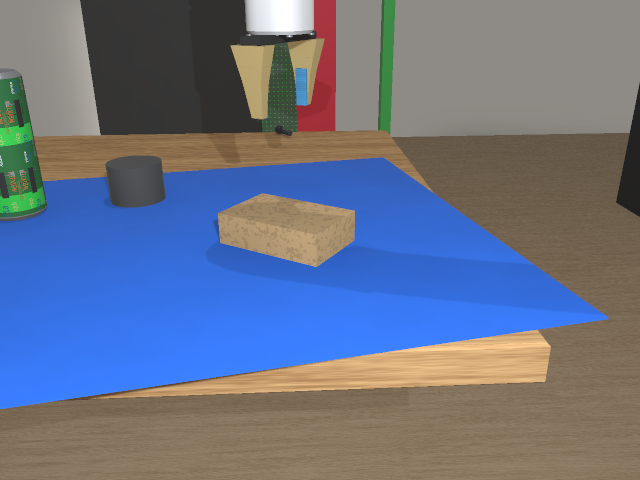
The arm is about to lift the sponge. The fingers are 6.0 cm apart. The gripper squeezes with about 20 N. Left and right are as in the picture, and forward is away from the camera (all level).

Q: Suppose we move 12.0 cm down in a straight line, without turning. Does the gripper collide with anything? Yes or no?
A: Yes
